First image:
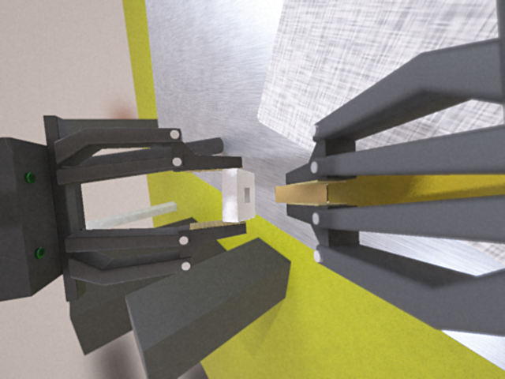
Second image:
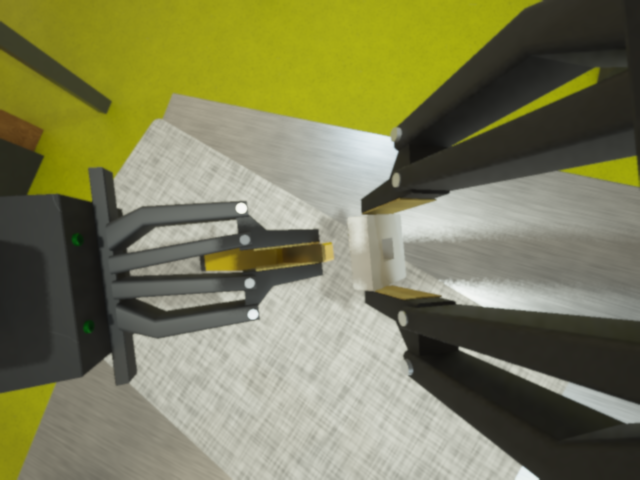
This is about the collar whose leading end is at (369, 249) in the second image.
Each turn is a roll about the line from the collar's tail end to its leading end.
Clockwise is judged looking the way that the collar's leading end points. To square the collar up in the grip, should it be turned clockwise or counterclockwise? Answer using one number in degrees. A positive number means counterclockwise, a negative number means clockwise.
-6

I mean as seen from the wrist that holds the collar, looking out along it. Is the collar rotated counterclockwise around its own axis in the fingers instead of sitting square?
yes
